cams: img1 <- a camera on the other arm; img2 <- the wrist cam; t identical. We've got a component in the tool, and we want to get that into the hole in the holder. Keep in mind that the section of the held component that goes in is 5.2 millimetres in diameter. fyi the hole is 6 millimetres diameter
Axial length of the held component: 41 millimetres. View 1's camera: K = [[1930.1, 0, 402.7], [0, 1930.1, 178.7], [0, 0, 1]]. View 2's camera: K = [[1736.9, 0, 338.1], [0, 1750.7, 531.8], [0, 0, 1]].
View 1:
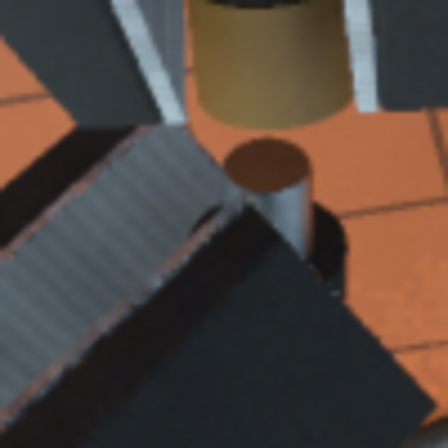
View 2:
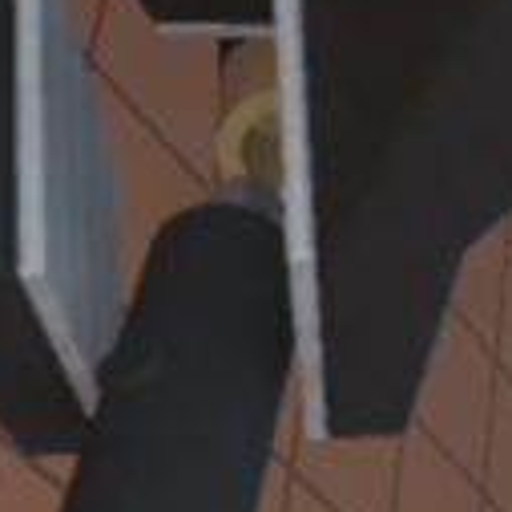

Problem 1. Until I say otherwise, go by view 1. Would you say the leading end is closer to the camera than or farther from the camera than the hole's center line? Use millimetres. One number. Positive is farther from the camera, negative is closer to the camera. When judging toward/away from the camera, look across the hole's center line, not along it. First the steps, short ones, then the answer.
View 1: leading end at [267, 164], hole at [278, 89]
View 2: leading end at [245, 209], hole at [287, 150]
Let g be the gap along the axis, d the offset away from view 1's camera, and s the offset to the right in view 1
s ≈ -1.0 mm
In view 1 it looks 4.2 mm out along the axis: 0.88 g - 0.48 d = 4.2
In view 2 it looks -2.6 mm across the axis (right is positive): -0.92 d + 0.4 s = -2.6
Solving: g = 6.1 mm, d = 2.4 mm
Final answer: 2.4
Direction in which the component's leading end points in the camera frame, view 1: [0.03, -0.76, -0.65]
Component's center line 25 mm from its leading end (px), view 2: [163, 498]
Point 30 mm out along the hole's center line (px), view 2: [299, 479]
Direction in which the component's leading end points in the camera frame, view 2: [0.13, -0.71, 0.69]
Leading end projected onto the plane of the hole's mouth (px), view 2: [245, 152]
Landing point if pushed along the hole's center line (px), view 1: [257, 70]
